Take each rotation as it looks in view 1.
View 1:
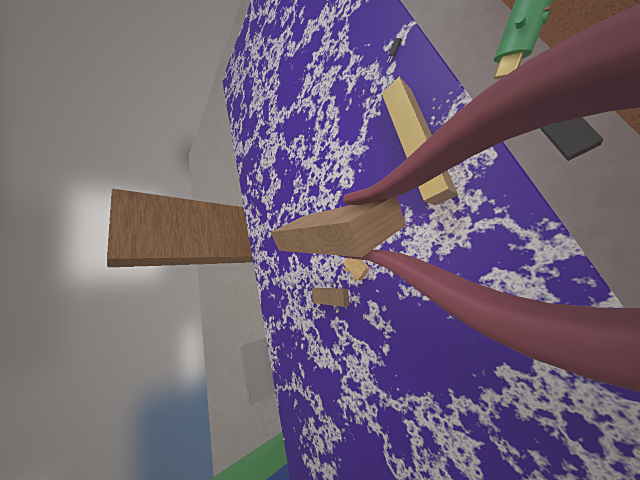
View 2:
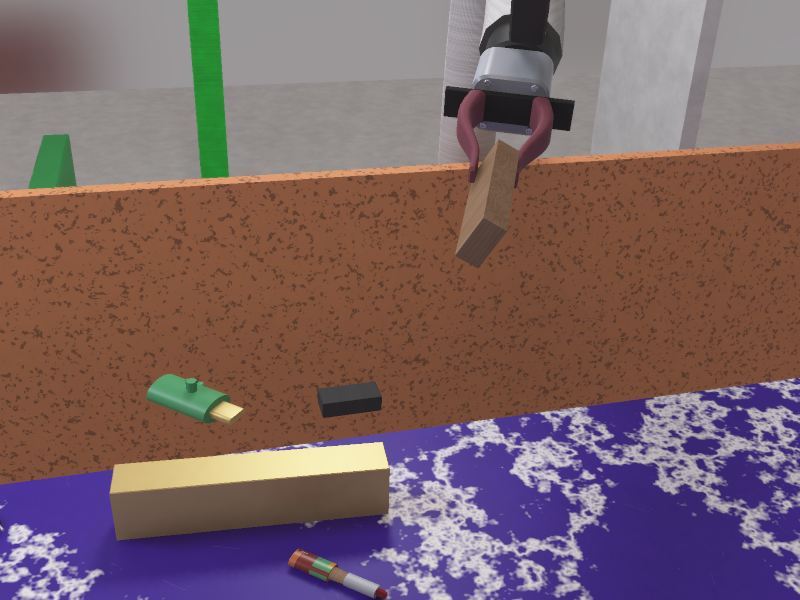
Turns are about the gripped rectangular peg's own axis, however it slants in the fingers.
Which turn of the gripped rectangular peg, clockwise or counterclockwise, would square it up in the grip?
Clockwise
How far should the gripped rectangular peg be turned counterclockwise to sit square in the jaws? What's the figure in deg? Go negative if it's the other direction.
-26
